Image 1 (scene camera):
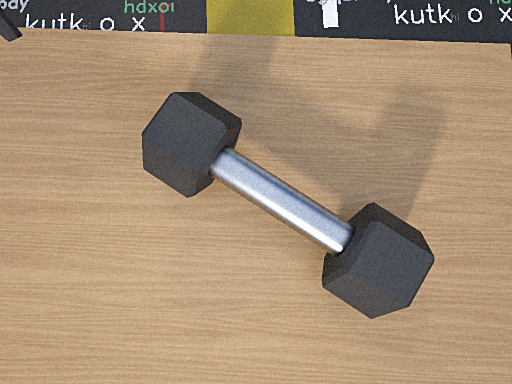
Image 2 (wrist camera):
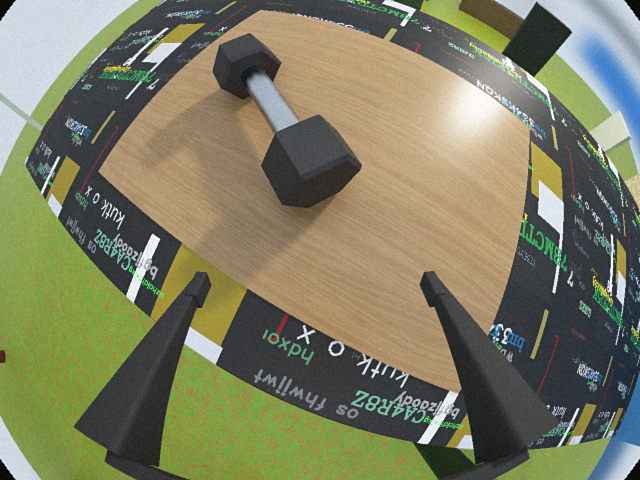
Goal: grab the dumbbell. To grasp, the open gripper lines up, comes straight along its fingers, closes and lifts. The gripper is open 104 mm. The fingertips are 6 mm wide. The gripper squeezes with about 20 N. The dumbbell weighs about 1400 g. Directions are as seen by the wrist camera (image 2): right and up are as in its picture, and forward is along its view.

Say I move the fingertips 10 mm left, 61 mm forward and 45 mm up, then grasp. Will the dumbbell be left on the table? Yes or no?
Yes
